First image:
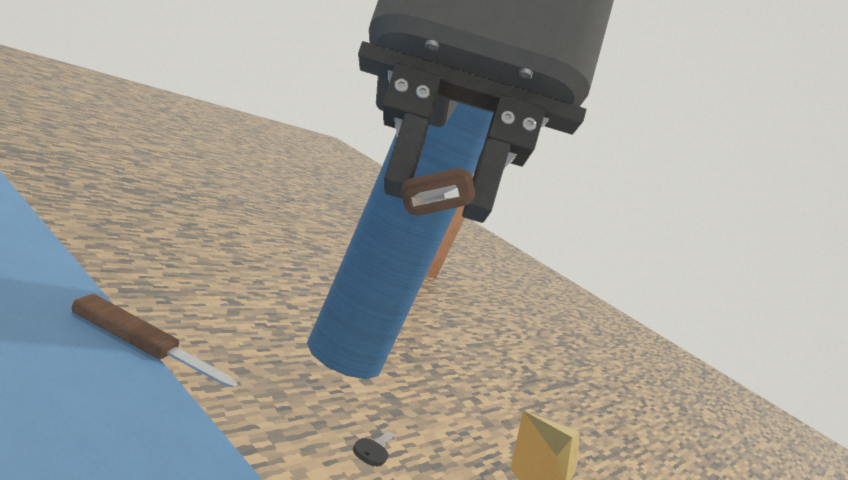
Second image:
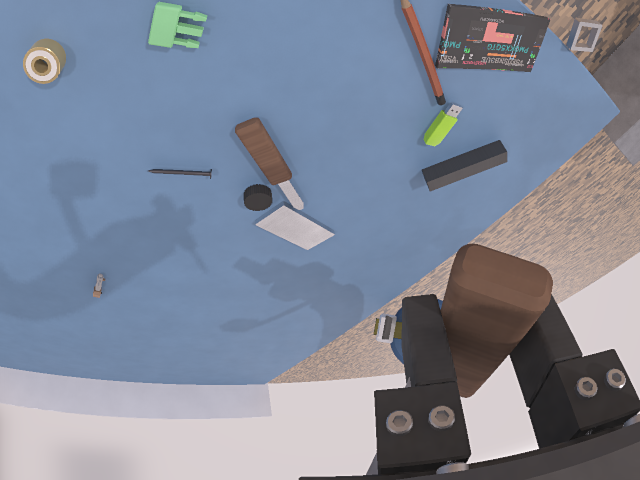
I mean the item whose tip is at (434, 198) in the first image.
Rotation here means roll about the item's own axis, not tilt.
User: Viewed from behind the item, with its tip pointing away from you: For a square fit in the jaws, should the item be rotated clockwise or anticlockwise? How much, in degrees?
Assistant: 29° anticlockwise
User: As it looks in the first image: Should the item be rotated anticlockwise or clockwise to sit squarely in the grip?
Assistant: Clockwise
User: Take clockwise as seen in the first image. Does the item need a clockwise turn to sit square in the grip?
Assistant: Yes
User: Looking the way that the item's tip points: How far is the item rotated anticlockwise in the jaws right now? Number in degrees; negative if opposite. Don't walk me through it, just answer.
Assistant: -29
